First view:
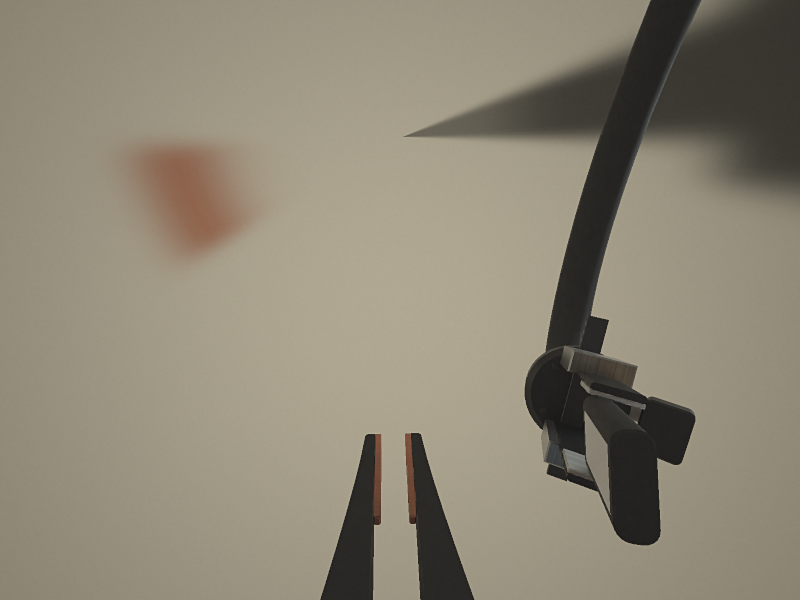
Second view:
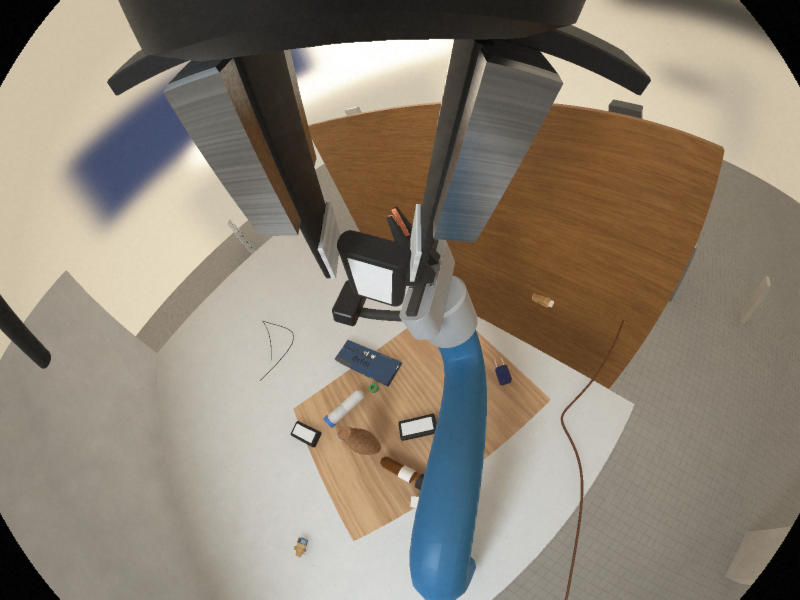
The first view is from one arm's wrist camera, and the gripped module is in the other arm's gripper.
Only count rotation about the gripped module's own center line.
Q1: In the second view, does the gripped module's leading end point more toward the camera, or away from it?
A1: away
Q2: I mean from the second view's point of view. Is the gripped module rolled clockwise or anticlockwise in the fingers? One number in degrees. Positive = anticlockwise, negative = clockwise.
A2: -15
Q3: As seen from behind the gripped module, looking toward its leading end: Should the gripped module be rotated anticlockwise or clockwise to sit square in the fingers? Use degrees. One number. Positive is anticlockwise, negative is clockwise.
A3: +15
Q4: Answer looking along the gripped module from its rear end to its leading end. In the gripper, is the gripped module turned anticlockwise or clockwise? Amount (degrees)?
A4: clockwise, 15 deg
